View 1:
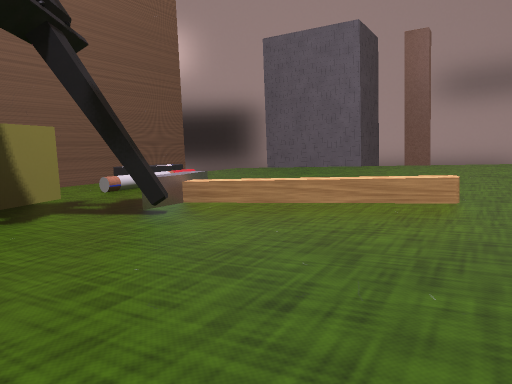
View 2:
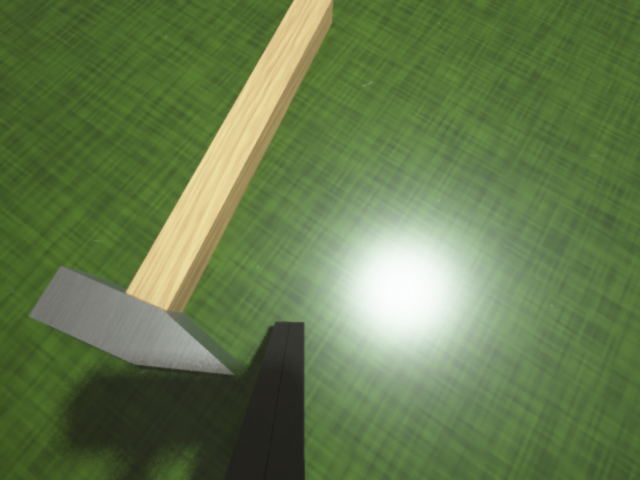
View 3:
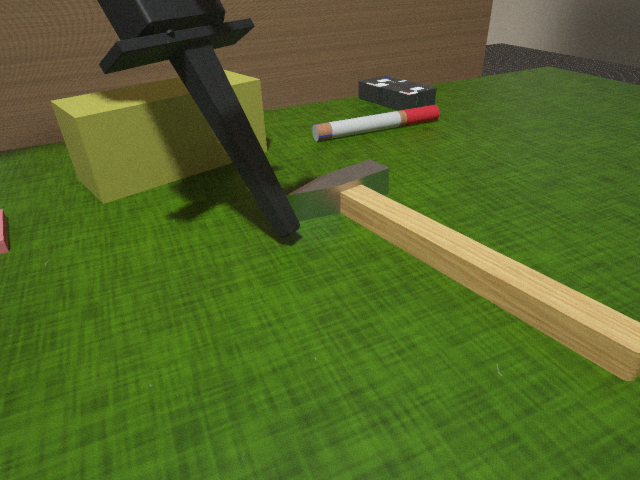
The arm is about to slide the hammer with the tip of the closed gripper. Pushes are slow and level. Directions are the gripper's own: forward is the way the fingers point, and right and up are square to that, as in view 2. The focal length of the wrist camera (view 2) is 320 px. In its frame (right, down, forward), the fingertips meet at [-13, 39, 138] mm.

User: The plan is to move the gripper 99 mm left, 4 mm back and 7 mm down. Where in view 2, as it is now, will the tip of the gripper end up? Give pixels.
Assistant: [53, 348]

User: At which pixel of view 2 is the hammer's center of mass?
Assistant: [151, 293]

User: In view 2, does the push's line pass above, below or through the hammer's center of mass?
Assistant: Below it

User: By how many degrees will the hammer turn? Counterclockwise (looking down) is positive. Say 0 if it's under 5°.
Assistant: -78
